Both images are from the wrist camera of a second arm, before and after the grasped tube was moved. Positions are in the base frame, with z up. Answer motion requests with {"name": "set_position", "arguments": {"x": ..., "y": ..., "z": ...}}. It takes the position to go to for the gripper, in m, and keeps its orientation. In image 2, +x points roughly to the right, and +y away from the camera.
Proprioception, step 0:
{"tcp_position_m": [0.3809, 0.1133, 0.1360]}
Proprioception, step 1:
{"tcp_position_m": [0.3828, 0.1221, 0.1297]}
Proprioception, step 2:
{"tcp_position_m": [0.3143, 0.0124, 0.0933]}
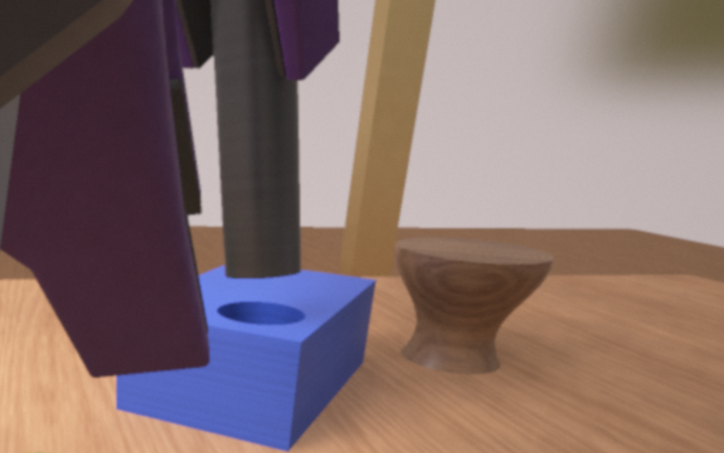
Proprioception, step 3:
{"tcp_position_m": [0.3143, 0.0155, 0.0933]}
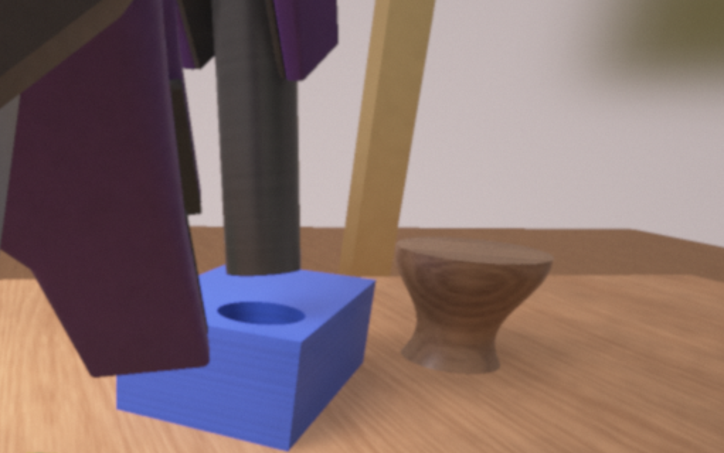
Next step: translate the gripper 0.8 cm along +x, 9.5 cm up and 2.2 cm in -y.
{"name": "set_position", "arguments": {"x": 0.3223, "y": -0.0065, "z": 0.1883}}
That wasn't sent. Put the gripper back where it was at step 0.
{"name": "set_position", "arguments": {"x": 0.3809, "y": 0.1133, "z": 0.1360}}
